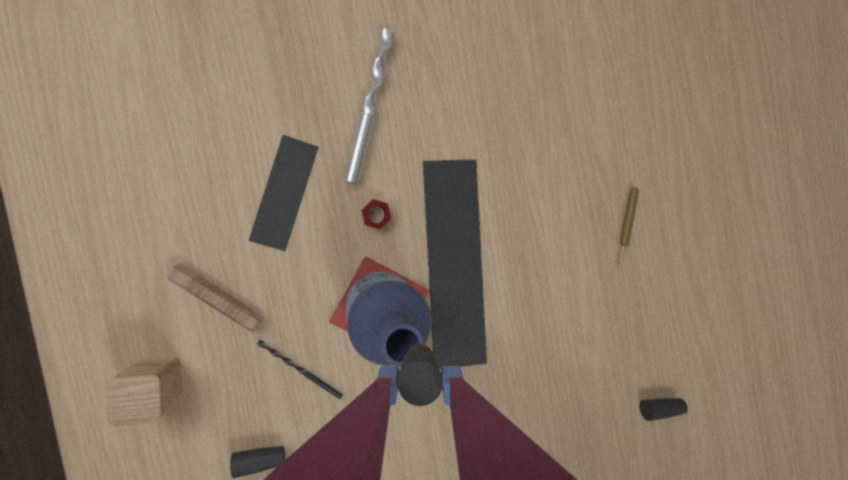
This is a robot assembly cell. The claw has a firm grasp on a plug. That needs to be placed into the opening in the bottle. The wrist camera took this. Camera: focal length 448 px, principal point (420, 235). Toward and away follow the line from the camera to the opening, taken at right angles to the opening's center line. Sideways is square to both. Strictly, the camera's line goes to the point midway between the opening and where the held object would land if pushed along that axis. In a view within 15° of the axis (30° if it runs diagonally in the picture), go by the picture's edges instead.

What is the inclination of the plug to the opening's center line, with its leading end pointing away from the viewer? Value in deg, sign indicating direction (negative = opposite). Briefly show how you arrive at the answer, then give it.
Leading end at (420, 358)
30 mm back along its center line: (420, 380)
If it were straight, that would be at (434, 381)
The difference has a component of 8.1 px toward the viewer
At about 2.66 px/mm, that's 8.1 / 2.66 = 3.0 mm
Its tail end leans asin(3.0 / 30) = 6° that way, so its leading end points away from the viewer
Final answer: 6
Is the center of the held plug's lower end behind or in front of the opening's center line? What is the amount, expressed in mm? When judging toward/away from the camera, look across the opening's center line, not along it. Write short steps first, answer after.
Leading end at (420, 358), opening at (402, 345)
Gap along the axis ≈ 20.3 mm
Pushed straight in, it lands at (412, 346)
Its miss has a component of 5.8 px away from the viewer
Scale that way ≈ 2.06 px/mm
Offset = 5.8 / 2.06 = 2.8 mm
Final answer: behind, 2.8 mm
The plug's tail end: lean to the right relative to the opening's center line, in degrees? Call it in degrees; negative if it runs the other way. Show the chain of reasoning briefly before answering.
Leading end at (420, 358)
30 mm back along its center line: (420, 380)
If it were straight, that would be at (434, 381)
The difference has a component of 12.5 px to the left
At about 2.79 px/mm, that's 12.5 / 2.79 = 4.5 mm
Its tail end leans asin(4.5 / 30) = 9° that way, so its leading end points to the right
Final answer: -9
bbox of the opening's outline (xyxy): [385, 328, 419, 362]
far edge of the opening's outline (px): (411, 359)
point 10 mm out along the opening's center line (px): (405, 351)
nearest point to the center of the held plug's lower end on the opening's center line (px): (409, 357)
